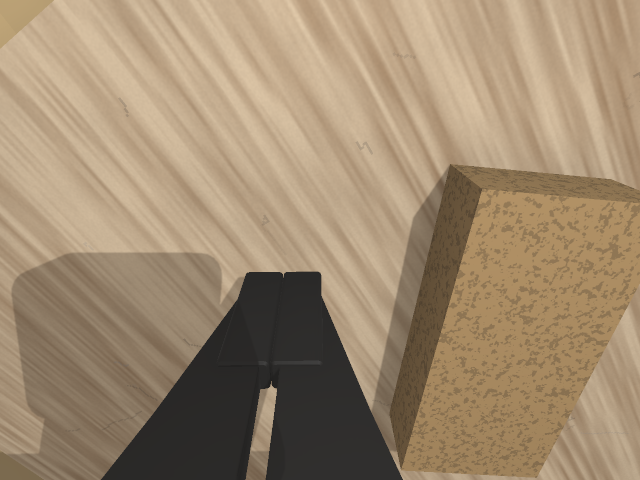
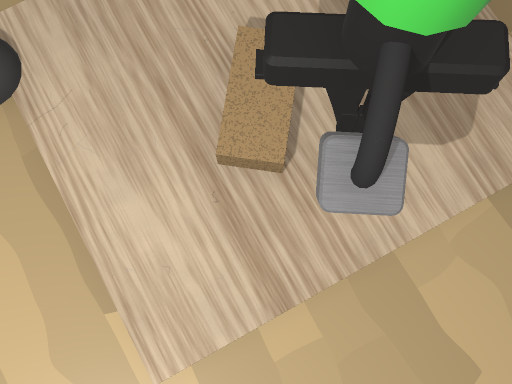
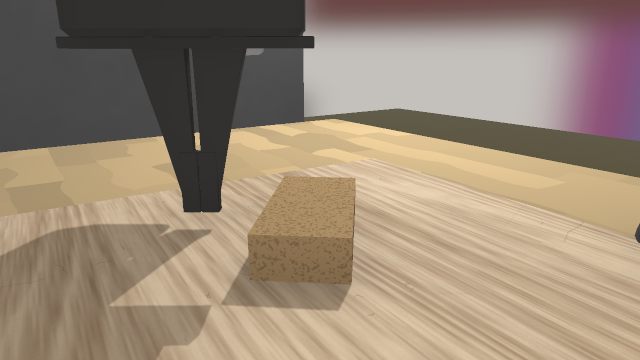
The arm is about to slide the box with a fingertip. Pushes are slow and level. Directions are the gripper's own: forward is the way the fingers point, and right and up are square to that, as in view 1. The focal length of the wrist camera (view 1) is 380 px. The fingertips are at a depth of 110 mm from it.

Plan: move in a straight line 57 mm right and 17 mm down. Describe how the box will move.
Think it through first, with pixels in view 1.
The push goes from (284, 282) to (471, 328).
In view 1, it goes mostly right.
The center of mass is at (497, 336).
The push's line passes through the center of mass.
Pushing right, through the center of mass, slides it with almost no turn.
Answer: It slides along with almost no turn.

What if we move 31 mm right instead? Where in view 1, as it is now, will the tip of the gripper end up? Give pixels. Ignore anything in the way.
(390, 281)

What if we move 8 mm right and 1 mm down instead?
(312, 286)

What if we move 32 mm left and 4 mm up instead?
(171, 270)
